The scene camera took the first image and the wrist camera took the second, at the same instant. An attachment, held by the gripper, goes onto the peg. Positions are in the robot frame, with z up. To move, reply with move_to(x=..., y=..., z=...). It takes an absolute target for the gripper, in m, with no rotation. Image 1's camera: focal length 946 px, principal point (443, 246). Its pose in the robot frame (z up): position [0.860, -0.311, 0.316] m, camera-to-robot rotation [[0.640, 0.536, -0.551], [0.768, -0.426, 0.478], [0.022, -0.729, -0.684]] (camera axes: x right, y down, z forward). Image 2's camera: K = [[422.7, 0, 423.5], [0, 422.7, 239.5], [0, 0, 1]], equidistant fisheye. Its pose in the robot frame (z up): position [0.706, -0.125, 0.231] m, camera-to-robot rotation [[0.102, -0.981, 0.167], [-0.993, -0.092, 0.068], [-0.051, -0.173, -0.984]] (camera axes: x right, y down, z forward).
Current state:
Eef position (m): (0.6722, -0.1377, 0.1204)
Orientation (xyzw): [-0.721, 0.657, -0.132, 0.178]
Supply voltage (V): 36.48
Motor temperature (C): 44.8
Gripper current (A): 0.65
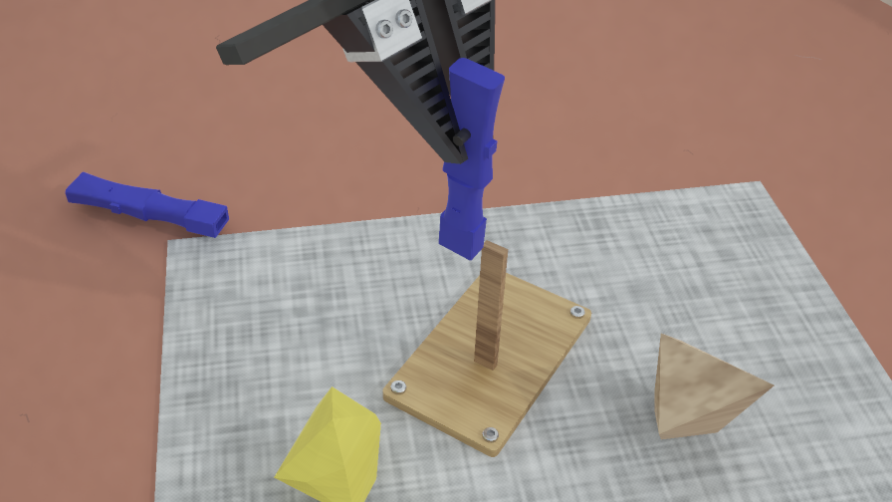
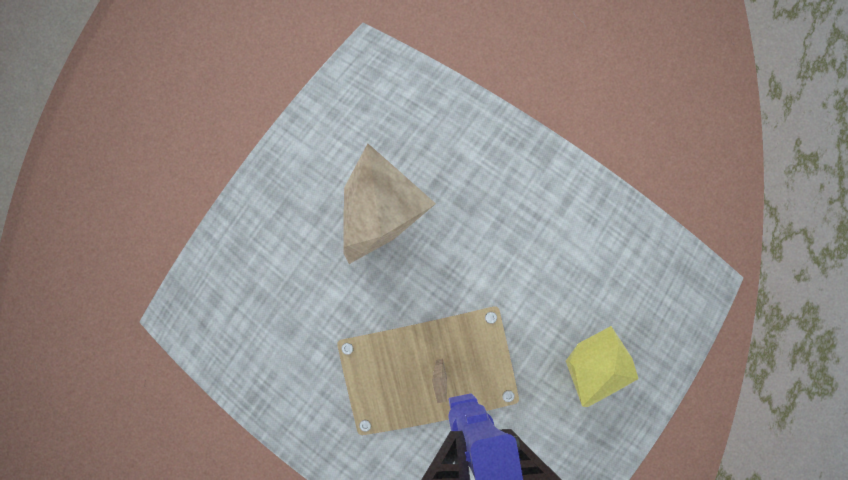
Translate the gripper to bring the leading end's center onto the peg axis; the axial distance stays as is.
move_to(x=0.6804, y=-0.1278, z=0.1204)
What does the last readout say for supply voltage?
36.48 V
